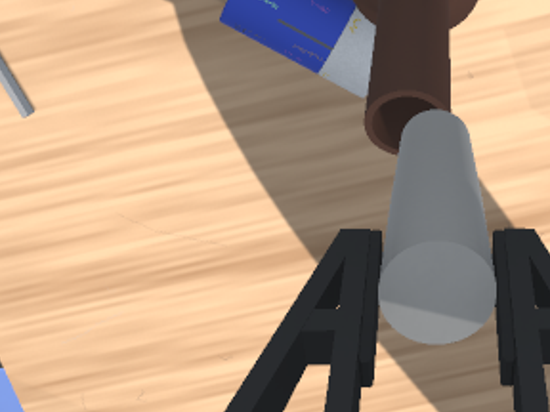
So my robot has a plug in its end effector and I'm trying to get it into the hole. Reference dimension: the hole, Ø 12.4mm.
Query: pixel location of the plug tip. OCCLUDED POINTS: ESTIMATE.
(435, 141)

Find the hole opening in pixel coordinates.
(407, 124)

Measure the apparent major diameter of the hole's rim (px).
72 px

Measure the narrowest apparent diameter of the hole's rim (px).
54 px

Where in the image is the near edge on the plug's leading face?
(436, 109)

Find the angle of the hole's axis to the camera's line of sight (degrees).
41°

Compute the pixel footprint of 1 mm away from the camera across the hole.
4.4

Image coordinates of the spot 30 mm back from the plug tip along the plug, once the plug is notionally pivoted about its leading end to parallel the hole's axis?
(434, 309)

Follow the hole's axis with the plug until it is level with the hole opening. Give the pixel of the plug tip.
(436, 94)

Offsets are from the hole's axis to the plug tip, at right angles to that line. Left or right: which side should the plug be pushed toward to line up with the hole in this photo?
left

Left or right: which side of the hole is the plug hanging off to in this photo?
right

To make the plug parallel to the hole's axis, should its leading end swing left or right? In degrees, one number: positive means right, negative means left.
0

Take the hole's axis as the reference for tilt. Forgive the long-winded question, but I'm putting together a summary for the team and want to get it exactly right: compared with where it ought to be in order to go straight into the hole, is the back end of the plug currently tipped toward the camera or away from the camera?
Toward

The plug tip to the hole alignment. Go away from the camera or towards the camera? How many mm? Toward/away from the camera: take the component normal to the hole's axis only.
Away, 6.8 mm
